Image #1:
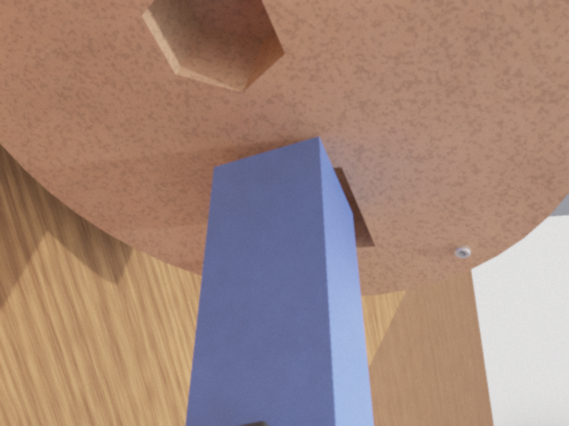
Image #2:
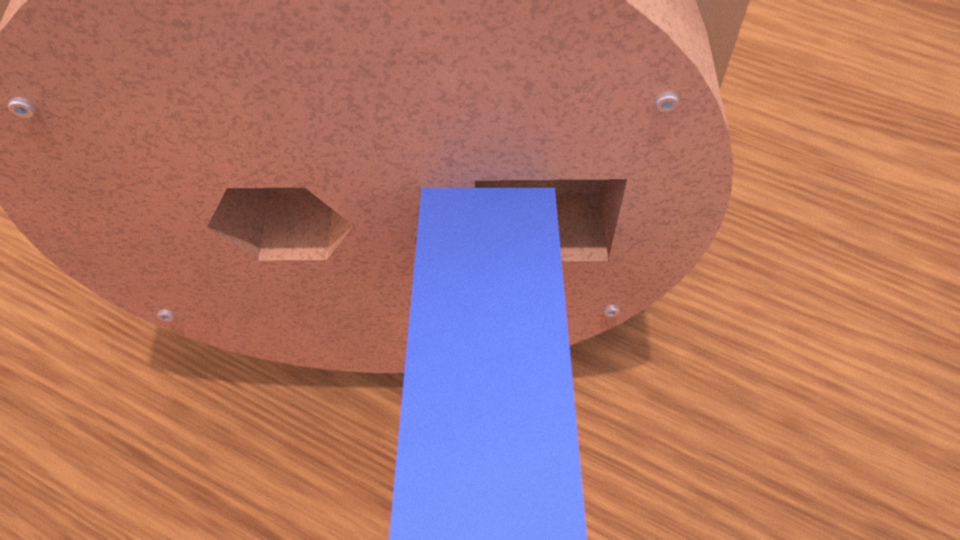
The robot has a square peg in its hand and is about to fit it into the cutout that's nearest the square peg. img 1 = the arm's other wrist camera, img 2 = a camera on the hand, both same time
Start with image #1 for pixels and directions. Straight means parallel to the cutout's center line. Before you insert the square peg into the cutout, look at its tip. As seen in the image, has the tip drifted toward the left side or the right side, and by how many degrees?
The left side, 11 degrees

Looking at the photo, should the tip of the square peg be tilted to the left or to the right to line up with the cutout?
To the right.

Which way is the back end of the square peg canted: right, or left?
It's canted right.

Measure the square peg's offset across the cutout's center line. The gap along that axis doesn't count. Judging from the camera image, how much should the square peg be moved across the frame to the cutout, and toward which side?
6.4 mm toward the right

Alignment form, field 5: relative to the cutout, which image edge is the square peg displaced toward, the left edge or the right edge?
Left edge

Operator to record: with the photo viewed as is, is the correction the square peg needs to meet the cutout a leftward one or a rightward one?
Rightward

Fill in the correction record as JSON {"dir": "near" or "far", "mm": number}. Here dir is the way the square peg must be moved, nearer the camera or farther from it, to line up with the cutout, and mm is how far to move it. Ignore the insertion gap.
{"dir": "far", "mm": 11.0}

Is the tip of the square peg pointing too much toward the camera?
No
